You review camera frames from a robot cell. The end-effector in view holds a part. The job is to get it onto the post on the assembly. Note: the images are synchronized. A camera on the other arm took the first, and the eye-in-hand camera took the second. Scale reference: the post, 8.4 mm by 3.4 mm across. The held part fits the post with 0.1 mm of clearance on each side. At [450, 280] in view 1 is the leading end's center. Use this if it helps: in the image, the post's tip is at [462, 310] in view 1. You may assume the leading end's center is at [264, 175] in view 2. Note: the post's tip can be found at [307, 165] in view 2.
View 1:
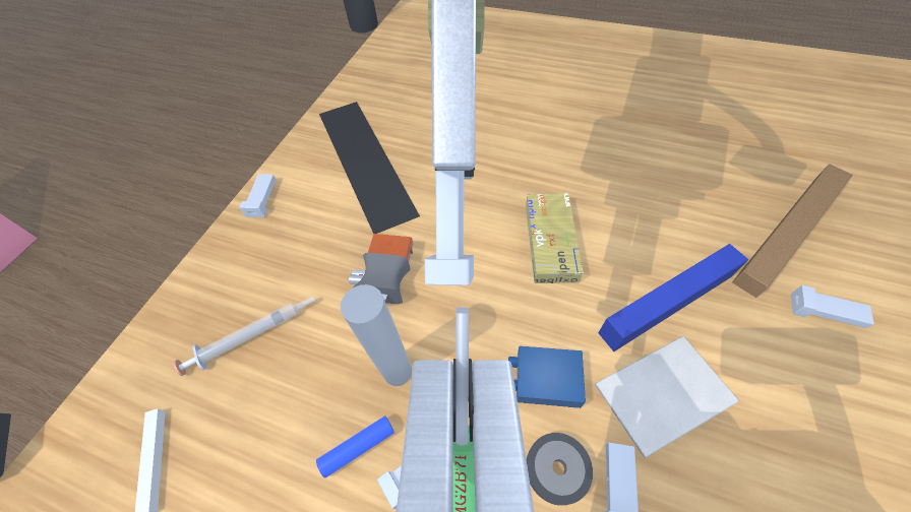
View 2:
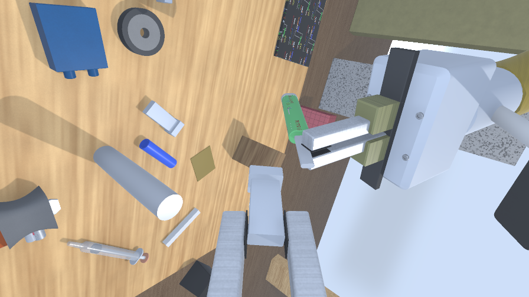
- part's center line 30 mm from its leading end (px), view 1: [450, 190]
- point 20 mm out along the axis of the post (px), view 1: [462, 236]
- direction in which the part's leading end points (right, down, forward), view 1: [0.00, 1.00, 0.08]
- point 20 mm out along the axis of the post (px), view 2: [313, 187]
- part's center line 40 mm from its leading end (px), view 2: [265, 229]
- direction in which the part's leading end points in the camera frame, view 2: [-0.01, -0.52, 0.86]
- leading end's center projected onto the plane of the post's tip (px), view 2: [264, 171]
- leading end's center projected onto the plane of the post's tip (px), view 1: [450, 293]

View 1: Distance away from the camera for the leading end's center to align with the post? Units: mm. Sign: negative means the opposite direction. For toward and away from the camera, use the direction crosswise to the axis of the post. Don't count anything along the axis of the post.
-25.9

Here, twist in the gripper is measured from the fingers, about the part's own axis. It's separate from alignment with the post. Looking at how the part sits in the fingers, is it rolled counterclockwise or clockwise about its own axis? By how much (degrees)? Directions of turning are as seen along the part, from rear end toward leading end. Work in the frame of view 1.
clockwise, 5 degrees

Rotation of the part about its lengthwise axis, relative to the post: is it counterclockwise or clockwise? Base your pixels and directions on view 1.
clockwise

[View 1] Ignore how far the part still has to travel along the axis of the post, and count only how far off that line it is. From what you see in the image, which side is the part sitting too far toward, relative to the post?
The left

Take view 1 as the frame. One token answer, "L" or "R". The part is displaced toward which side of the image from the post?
L

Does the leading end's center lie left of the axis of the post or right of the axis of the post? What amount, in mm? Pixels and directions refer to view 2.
left, 26.2 mm
